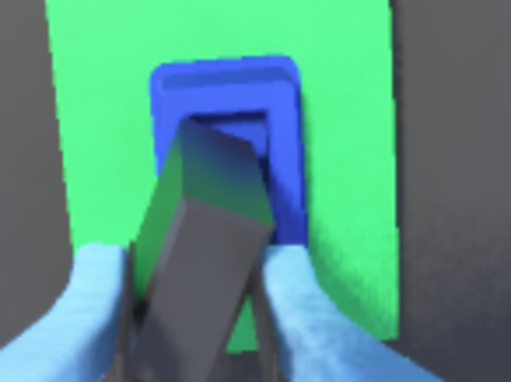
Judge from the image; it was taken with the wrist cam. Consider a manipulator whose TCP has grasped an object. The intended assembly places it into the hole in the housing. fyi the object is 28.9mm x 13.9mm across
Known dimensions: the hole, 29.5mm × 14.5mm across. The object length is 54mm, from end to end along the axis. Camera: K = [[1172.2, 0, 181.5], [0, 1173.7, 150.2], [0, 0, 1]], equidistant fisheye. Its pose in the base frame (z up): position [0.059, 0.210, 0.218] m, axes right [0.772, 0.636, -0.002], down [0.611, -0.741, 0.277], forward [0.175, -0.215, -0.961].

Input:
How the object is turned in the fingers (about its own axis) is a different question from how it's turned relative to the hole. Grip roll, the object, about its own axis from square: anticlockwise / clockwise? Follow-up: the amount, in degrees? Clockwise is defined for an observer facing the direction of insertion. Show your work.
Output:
Across its leading end, its midline runs from (160, 189) to (218, 210)
Square in the fingers, that would run from (158, 199) to (220, 200)
So it's rolled about 20° clockwise
Answer: clockwise, 20°
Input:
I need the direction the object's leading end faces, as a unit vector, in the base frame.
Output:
[0.02, -0.04, -1.00]
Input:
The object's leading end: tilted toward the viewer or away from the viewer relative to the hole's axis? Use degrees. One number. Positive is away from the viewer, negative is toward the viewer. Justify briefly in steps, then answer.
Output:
Leading end at (189, 200)
50 mm back along its center line: (192, 296)
If it were straight, that would be at (191, 309)
The difference has a component of 13.6 px toward the viewer
At about 6.36 px/mm, that's 13.6 / 6.36 = 2.1 mm
Its rear end leans asin(2.1 / 50) = 2° that way, so its leading end points away from the viewer
Answer: 2
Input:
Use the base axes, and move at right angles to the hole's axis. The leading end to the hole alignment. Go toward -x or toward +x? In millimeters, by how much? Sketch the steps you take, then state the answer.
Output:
Move to the right ≈ 8.3 mm, along [0.72, 0.69, 0.00]
Move away from the viewer ≈ 0.0 mm, along [0.69, -0.72, 0.00]
x: 8.3 × 0.72 + 0.0 × 0.69 = 6.0 mm
Answer: +x, 6.0 mm
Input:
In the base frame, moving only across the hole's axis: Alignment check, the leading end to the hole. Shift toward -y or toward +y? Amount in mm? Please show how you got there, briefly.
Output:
Move to the right ≈ 8.3 mm, along [0.72, 0.69, 0.00]
Move away from the viewer ≈ 0.0 mm, along [0.69, -0.72, 0.00]
y: 8.3 × 0.69 + 0.0 × -0.72 = 5.7 mm
Answer: +y, 5.7 mm
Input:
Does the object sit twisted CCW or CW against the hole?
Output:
It sits twisted 24° CW.
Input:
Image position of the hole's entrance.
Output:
(233, 190)
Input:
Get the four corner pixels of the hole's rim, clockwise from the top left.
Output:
(188, 117), (267, 111), (276, 260), (200, 266)
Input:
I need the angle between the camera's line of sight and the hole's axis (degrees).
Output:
18°
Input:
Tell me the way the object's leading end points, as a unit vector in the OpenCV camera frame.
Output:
[0.00, -0.24, 0.97]
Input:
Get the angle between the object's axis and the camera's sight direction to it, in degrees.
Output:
16°
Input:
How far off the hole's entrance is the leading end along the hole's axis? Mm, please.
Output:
3.7 mm
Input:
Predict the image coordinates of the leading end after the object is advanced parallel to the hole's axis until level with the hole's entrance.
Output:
(189, 193)
